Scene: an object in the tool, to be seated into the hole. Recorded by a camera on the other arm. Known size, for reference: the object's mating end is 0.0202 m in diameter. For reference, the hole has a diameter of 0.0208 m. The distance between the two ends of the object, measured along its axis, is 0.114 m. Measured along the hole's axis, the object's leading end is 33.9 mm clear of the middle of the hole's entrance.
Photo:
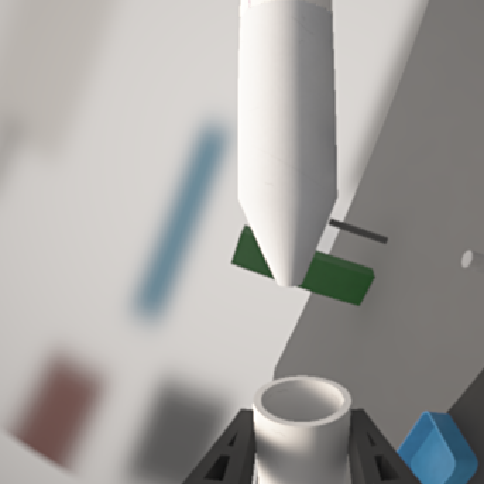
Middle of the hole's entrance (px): [302, 398]
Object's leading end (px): [289, 283]
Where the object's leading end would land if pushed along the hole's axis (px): [291, 413]
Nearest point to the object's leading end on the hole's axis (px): [302, 275]
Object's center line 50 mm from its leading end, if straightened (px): [289, 51]
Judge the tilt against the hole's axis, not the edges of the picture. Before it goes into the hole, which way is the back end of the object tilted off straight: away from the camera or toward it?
The back end is tilted 2° toward the camera.
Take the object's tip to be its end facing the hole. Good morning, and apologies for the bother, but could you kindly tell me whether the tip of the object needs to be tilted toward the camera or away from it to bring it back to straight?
Toward
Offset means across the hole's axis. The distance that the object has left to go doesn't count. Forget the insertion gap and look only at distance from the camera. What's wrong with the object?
Too close to the camera.
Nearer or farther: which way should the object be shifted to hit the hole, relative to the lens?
Farther
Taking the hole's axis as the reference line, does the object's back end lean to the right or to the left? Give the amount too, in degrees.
Left, 1°
